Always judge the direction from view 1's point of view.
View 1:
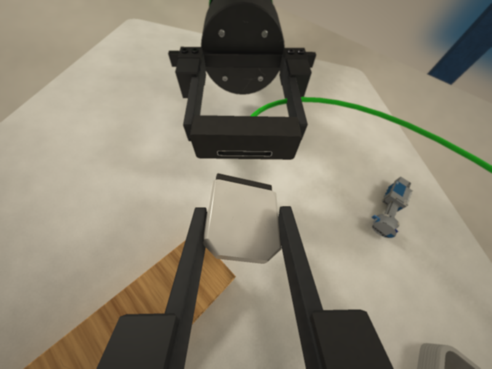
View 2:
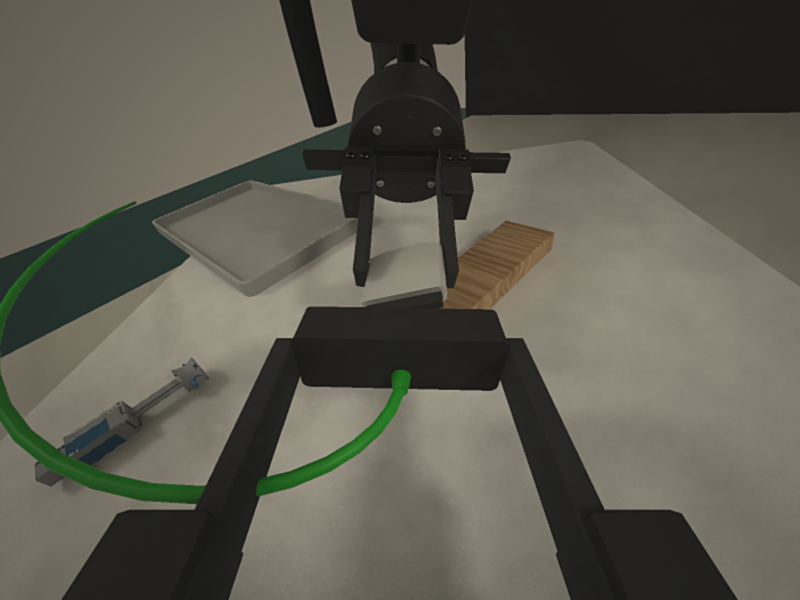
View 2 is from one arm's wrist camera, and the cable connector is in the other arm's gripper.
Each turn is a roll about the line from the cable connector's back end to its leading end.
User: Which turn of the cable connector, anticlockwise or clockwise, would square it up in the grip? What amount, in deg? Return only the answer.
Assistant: 18° anticlockwise
